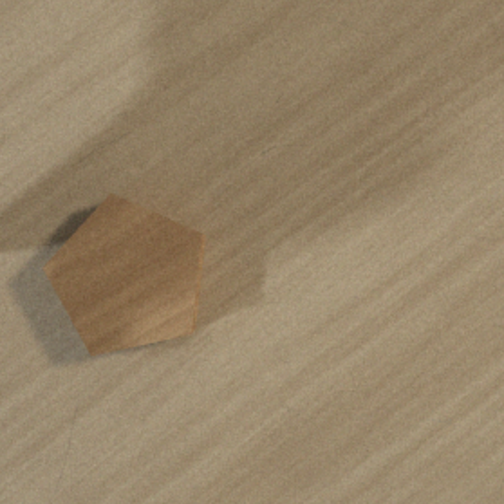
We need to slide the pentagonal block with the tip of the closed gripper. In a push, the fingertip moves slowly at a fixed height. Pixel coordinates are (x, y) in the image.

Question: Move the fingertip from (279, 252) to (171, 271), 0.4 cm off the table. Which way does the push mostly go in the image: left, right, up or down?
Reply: left

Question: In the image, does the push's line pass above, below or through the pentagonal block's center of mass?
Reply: Through it

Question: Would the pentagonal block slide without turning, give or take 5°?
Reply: Yes
